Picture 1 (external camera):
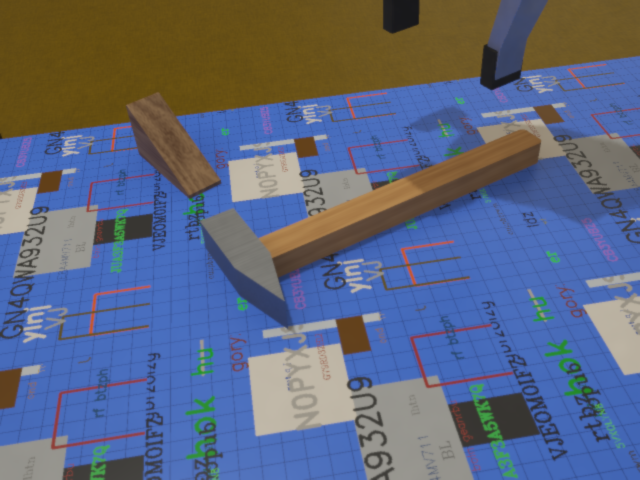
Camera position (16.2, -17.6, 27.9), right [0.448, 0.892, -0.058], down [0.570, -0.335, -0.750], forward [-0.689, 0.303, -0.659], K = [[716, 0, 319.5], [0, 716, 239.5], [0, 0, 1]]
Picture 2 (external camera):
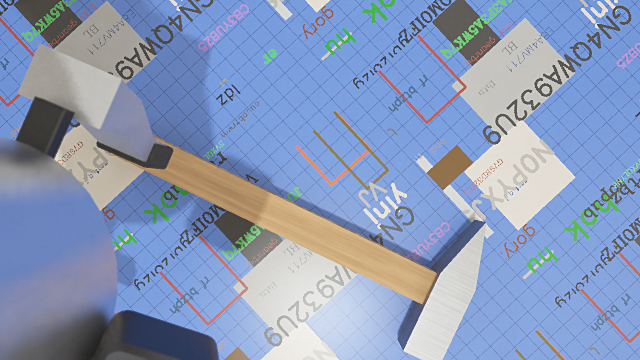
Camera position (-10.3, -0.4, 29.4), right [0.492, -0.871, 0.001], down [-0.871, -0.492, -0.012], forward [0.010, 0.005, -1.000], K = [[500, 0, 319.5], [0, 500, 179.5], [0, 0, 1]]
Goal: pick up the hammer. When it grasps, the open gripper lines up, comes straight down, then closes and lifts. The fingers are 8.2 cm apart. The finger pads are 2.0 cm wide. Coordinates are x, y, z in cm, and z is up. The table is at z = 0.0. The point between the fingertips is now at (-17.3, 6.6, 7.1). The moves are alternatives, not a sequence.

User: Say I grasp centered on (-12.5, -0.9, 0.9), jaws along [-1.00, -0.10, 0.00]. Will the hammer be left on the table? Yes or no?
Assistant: No

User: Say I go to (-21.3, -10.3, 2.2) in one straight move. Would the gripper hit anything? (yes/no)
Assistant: yes

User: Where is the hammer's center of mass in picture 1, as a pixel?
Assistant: (268, 251)
